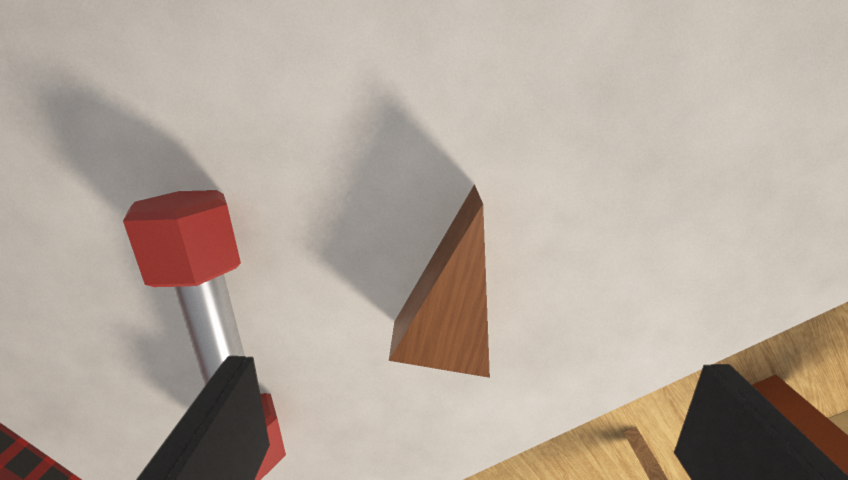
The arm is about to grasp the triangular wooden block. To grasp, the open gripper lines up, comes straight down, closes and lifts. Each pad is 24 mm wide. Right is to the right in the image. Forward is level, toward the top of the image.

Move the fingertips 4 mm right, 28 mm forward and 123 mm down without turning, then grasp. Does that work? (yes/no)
no

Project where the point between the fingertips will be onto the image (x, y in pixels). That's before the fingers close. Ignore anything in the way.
[458, 158]

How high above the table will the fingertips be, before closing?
19 mm

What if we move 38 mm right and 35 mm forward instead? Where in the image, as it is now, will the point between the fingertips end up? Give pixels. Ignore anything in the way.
[706, 253]

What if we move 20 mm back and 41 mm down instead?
[457, 356]

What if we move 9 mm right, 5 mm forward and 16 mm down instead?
[506, 338]

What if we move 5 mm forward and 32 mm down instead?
[462, 303]

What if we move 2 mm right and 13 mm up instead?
[493, 464]

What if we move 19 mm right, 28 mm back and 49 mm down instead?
[510, 362]
